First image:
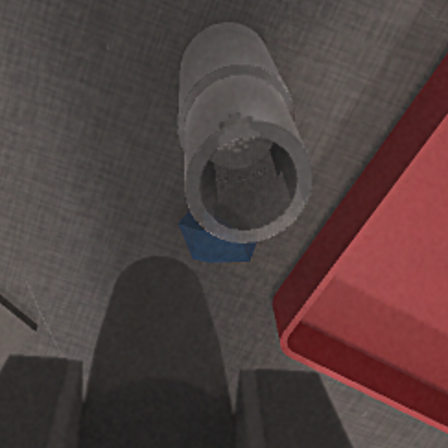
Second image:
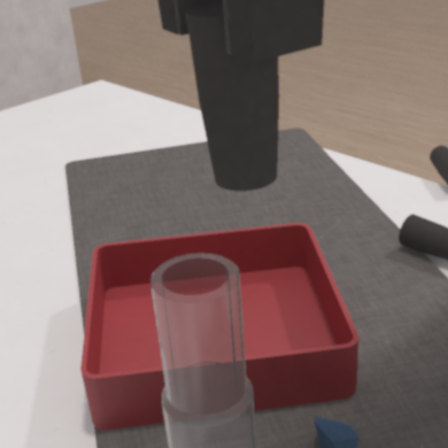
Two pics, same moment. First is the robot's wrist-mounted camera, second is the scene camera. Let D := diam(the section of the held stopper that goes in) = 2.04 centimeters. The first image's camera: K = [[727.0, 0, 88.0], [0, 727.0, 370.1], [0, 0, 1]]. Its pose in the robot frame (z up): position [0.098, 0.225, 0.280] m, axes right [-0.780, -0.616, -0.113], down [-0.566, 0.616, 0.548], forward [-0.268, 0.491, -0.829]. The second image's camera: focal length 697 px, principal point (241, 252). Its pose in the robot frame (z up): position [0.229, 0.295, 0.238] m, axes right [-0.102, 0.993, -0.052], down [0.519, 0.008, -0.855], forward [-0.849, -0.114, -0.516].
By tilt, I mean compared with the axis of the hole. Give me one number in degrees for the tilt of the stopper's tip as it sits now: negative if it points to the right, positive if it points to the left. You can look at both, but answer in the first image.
+2°

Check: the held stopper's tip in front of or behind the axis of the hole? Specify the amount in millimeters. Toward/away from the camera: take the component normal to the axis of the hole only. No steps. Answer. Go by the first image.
Behind, 6.7 mm

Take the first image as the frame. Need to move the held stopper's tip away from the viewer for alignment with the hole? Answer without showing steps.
No

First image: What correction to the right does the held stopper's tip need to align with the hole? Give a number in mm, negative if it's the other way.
+19.1

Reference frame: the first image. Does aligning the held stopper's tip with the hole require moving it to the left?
No

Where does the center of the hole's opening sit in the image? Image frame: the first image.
(247, 185)

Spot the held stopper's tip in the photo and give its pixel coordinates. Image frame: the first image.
(157, 297)

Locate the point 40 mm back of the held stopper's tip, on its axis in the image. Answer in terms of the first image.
(156, 426)

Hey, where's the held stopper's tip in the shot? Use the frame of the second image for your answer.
(246, 177)

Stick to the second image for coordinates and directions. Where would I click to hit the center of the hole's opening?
(195, 275)

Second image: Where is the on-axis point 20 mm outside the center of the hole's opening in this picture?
(189, 218)

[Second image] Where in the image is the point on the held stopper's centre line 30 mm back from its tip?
(236, 66)

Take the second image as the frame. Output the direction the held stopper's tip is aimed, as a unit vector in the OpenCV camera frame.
[0.08, 0.86, 0.50]

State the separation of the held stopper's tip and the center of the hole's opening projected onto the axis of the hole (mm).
37.1 mm

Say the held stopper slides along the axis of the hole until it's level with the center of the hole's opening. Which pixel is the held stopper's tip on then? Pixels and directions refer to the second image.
(252, 292)

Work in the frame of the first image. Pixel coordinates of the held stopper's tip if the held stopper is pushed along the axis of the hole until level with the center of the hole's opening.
(163, 222)

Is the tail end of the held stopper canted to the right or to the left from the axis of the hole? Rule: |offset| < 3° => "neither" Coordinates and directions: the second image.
neither
